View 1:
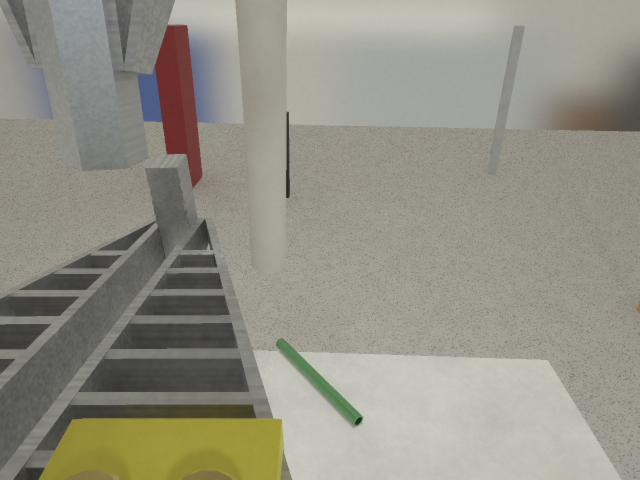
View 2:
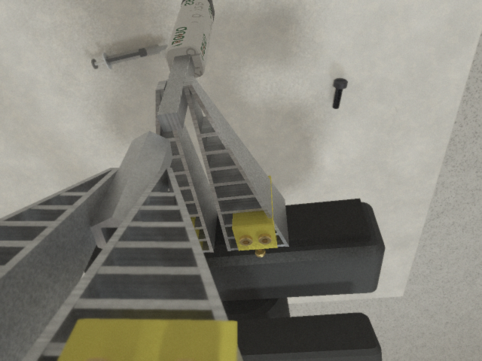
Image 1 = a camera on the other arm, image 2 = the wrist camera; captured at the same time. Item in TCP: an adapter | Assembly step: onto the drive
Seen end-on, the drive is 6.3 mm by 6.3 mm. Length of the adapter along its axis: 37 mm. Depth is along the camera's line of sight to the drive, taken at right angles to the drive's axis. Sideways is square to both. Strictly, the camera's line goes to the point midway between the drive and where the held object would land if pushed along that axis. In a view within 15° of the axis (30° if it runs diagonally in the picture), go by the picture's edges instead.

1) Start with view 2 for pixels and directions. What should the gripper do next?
Tilt the adapter's back end 2.8° right and 8.0° away from the camera, pivoting on its leading end. Turn it 9.2° counterclockwise, as seen from its back end. Shift the adapter 2.8 mm right and 9.7 mm towards the camera. Then push it straight on.
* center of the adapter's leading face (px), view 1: [107, 161]
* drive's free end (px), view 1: [165, 160]
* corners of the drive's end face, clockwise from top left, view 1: [153, 154], [187, 154], [178, 167], [142, 168]
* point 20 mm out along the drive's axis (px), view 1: [141, 43]
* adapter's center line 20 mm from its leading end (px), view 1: [84, 30]
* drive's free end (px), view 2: [170, 122]
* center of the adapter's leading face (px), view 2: [153, 148]
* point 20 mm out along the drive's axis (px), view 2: [158, 169]
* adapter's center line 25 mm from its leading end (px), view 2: [132, 202]
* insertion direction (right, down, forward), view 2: [0.02, -0.73, 0.68]
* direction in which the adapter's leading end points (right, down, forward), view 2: [0.02, -0.62, 0.78]
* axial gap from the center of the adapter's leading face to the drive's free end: 2.8 mm
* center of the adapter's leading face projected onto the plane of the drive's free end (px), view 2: [154, 142]
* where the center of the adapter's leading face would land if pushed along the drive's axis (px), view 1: [111, 177]
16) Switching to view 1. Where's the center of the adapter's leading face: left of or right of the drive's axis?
left
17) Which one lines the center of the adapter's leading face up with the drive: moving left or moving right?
right
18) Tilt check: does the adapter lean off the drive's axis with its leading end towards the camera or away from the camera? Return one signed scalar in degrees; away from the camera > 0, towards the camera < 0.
-7.1
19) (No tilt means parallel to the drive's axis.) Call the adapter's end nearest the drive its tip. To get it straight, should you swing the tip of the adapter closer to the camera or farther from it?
farther
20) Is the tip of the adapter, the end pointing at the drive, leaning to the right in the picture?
No
